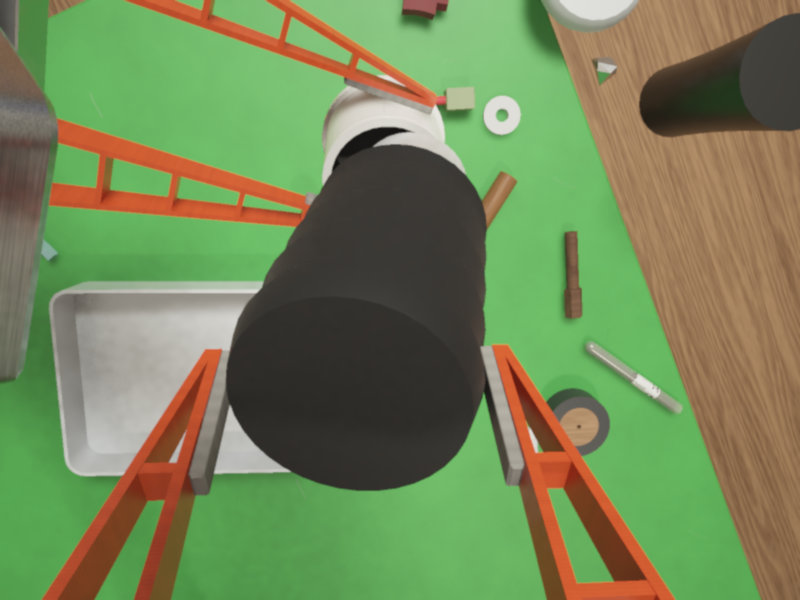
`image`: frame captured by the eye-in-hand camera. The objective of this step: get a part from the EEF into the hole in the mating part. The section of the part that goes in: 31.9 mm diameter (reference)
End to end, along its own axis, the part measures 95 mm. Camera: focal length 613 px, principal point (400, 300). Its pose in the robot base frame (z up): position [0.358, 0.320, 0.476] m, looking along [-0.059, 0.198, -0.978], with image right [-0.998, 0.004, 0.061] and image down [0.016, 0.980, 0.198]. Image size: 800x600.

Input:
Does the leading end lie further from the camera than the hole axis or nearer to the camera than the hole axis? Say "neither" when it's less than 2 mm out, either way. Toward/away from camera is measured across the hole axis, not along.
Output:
neither

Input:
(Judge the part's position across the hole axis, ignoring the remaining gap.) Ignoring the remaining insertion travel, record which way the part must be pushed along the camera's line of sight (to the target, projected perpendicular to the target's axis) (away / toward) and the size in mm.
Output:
Toward, 1.1 mm

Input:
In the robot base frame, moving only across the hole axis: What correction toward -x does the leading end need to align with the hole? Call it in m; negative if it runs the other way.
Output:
-0.0071

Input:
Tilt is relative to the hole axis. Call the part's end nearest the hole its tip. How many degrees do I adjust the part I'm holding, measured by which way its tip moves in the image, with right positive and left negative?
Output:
-10°

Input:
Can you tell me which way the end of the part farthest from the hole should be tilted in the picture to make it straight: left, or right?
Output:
Right

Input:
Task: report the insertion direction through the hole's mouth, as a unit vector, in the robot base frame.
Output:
[0.00, -0.42, -0.91]

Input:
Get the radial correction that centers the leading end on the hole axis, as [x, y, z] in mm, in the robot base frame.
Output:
[7.1, -0.1, 0.0]

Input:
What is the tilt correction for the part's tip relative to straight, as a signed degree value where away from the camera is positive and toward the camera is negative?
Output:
-6°

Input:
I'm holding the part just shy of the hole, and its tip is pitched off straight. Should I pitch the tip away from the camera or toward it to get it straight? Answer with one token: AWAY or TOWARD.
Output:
TOWARD
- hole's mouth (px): (387, 181)
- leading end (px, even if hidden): (412, 186)
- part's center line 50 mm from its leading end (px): (387, 268)
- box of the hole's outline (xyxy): [330, 126, 443, 230]
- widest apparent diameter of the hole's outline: 113 px
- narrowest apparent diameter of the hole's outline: 103 px
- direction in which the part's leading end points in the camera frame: [0.12, -0.52, 0.85]
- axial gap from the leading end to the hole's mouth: 0.0032 m
